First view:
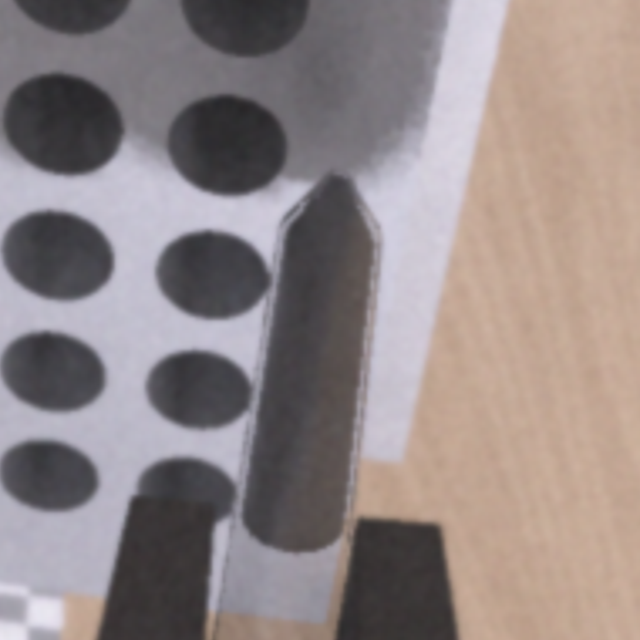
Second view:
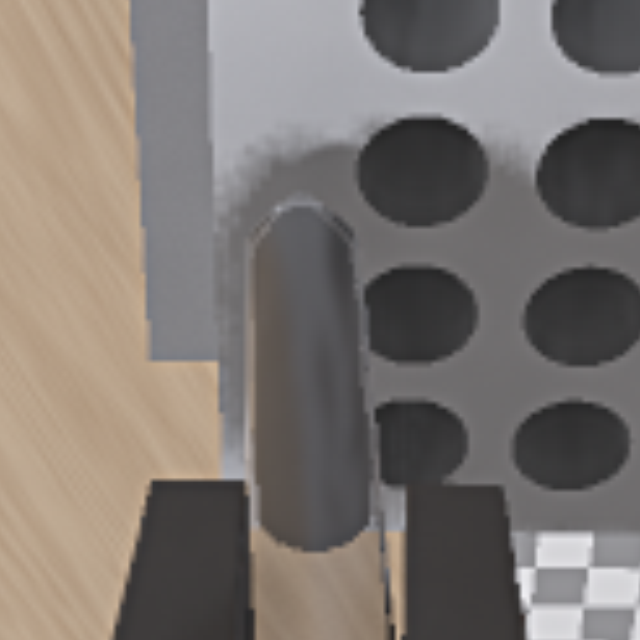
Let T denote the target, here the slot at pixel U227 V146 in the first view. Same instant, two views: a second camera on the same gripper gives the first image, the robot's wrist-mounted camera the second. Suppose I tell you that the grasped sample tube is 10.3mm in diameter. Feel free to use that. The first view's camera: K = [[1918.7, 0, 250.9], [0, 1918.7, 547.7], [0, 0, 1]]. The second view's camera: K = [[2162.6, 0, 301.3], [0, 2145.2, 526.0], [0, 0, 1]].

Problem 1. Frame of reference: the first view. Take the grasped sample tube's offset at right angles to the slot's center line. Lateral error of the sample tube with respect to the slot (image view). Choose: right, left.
Right
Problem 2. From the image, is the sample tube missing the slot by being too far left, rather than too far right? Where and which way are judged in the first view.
No
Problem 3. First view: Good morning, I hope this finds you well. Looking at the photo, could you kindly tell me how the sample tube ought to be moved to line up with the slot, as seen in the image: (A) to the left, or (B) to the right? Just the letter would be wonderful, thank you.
A
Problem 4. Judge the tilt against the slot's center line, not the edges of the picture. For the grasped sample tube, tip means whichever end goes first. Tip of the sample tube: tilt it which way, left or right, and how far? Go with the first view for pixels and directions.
2.5° to the left
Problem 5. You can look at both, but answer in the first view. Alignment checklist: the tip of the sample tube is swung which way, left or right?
right
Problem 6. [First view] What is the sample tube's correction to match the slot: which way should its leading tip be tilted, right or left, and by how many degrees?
Left, 2.5 degrees
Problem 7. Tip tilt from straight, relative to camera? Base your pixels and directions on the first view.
3.6° toward the camera.
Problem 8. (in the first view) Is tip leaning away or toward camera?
toward
